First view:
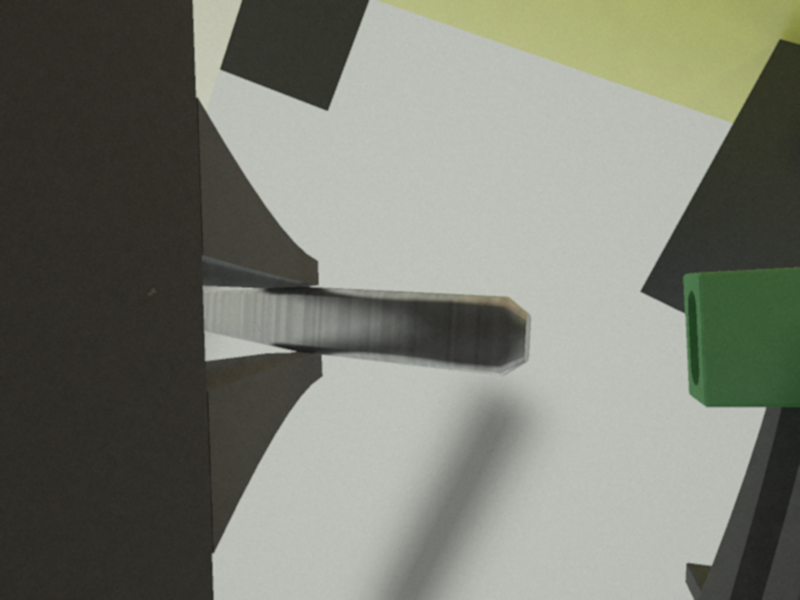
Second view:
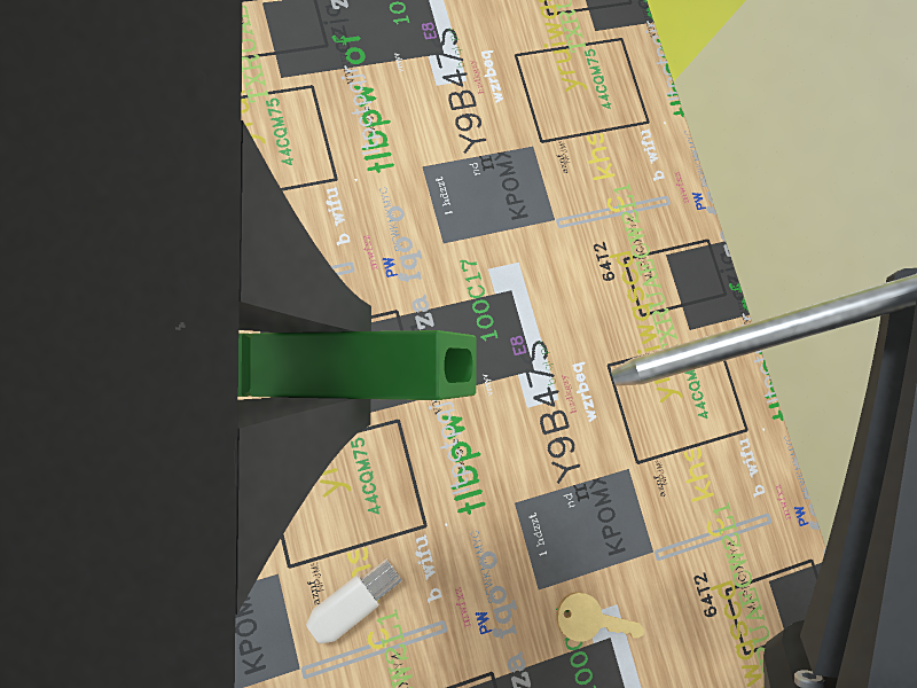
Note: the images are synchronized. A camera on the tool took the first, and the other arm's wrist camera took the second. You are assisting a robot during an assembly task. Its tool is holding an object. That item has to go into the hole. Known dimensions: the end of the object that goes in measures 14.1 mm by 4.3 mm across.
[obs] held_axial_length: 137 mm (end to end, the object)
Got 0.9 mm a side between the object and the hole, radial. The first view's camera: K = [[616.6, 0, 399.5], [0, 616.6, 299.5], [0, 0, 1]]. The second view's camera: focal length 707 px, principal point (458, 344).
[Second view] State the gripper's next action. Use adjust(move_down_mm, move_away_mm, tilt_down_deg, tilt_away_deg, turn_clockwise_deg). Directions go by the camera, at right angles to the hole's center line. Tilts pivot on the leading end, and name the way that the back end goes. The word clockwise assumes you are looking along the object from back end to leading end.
adjust(-2.0, -1.0, 17, -5, 2)

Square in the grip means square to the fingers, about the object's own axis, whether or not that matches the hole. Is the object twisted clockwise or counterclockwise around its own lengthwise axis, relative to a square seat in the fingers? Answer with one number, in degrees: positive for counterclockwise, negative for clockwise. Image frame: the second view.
+0.8

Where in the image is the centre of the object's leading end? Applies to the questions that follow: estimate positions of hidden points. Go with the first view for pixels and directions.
(527, 338)

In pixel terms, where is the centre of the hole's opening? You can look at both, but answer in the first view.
(693, 337)

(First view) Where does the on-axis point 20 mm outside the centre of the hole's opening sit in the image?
(568, 341)

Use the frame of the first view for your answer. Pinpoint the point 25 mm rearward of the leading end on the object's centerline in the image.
(402, 327)

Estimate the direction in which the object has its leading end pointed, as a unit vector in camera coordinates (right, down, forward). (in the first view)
[0.86, 0.05, -0.50]

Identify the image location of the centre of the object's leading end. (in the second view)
(613, 377)

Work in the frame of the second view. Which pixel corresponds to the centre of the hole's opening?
(459, 365)

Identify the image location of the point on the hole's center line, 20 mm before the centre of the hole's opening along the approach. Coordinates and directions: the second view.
(571, 365)

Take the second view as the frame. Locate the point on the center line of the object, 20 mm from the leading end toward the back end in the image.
(735, 342)

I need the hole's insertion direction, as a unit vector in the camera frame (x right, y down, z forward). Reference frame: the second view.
[-0.95, 0.01, 0.32]

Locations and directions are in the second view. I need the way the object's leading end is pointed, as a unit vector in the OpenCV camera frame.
[-0.93, 0.30, 0.21]

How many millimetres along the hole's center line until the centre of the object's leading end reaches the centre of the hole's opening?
26.8 mm

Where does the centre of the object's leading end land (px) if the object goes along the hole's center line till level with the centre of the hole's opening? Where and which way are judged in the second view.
(461, 376)

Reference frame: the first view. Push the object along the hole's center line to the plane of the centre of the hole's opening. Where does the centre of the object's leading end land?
(696, 332)
